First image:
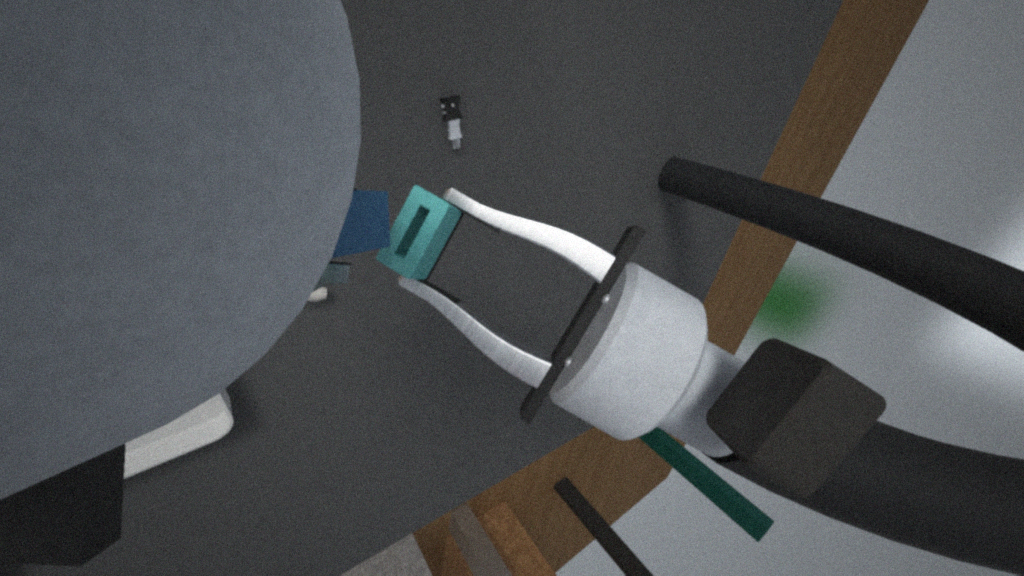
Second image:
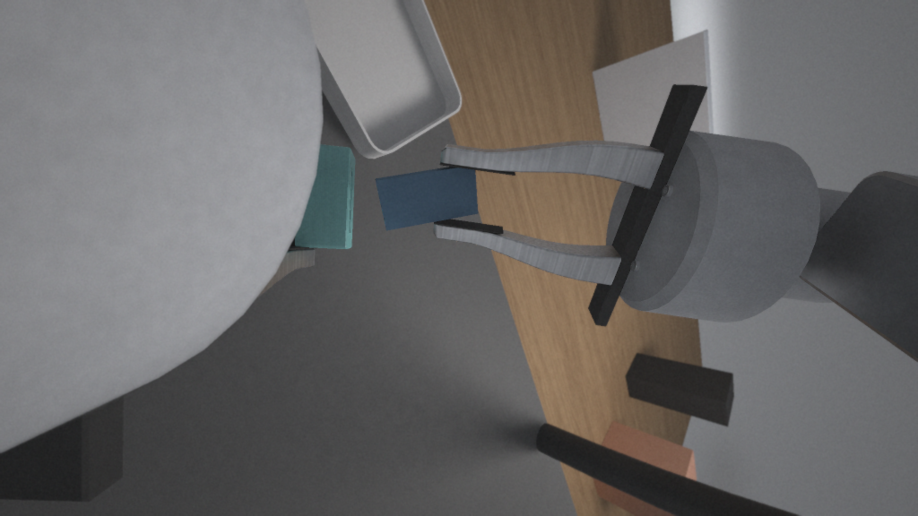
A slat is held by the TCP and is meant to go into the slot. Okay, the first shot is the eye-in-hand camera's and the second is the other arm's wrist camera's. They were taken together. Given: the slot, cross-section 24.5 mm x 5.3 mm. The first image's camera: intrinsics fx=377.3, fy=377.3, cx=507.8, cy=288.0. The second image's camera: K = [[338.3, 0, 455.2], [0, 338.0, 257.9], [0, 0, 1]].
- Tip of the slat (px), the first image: x=385, y=219
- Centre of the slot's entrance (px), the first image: x=411, y=231
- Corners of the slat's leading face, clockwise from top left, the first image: x=380, y=191, x=387, y=191, x=390, y=246, x=383, y=245
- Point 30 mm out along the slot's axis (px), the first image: x=376, y=219
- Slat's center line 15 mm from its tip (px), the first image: x=362, y=221
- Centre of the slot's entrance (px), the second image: x=351, y=201
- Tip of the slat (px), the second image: x=380, y=205
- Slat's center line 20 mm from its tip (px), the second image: x=426, y=197
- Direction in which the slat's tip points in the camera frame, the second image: [-0.97, 0.20, -0.16]
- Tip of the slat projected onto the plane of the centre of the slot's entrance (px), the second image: x=353, y=203
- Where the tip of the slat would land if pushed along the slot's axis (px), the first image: x=398, y=223

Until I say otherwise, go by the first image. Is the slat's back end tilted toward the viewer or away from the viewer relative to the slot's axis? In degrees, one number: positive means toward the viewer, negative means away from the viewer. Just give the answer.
-2

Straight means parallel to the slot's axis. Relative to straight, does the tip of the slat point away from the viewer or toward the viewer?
toward

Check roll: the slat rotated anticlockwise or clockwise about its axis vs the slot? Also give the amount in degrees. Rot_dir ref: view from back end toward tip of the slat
26° anticlockwise

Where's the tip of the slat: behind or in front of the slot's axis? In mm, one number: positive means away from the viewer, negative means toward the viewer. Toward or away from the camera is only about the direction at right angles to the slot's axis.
+7.2

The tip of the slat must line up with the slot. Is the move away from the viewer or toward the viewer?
Toward

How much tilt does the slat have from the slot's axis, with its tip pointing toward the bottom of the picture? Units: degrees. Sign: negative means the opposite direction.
-14

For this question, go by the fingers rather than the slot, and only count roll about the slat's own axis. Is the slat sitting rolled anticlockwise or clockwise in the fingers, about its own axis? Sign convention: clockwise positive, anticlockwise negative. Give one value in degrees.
+1
